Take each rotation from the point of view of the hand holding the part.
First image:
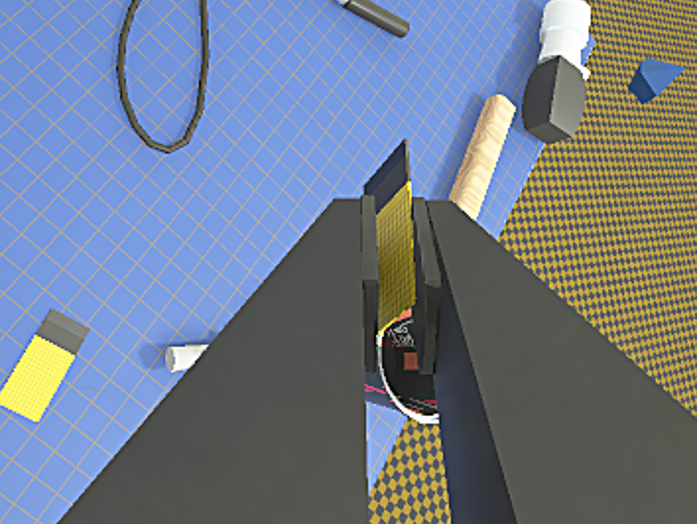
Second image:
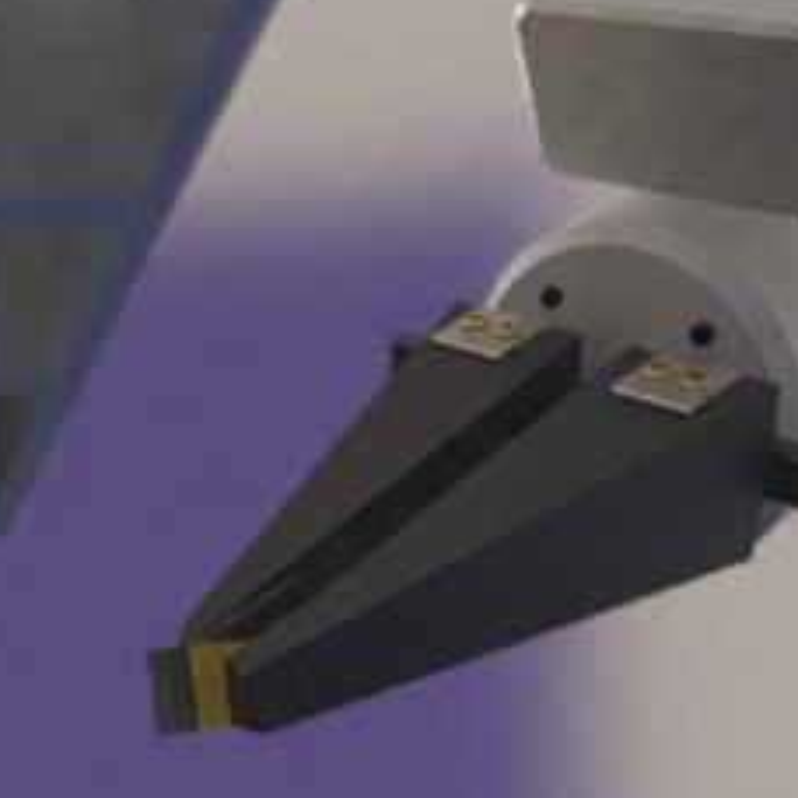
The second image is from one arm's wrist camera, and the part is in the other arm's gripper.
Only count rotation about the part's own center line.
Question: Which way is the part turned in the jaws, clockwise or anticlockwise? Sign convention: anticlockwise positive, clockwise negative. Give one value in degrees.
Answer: -28
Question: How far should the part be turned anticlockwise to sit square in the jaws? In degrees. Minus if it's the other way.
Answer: 28
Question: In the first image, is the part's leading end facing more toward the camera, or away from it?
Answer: Away
